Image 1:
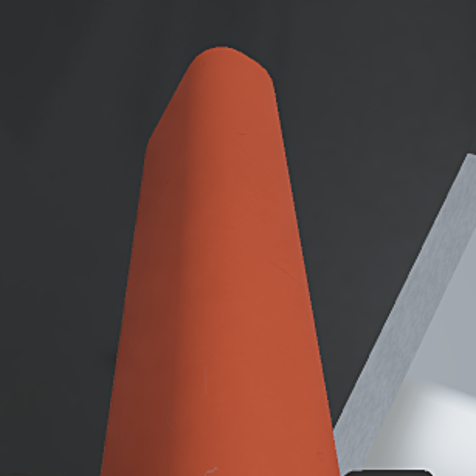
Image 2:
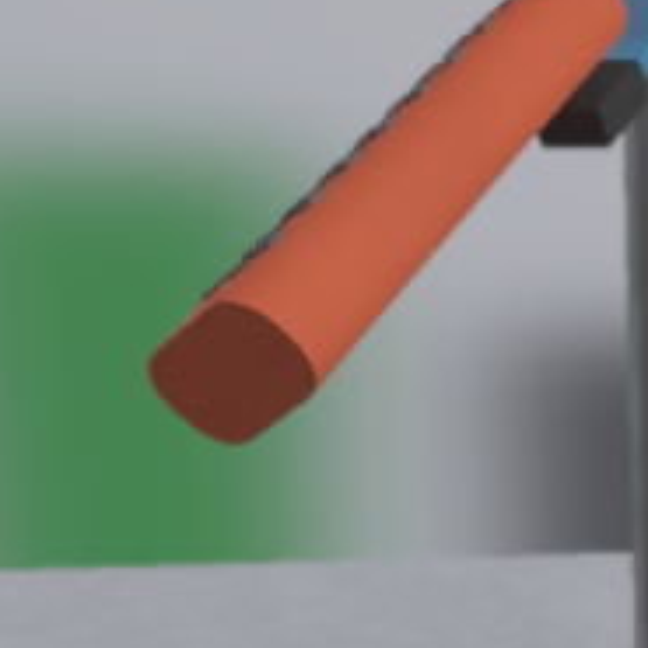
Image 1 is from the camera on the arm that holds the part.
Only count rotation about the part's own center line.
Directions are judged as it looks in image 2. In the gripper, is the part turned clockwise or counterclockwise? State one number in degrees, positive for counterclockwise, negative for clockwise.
+30.4

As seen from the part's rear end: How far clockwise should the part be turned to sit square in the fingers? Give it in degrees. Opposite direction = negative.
-30.4

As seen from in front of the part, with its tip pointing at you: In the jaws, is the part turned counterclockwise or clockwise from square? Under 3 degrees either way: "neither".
Counterclockwise
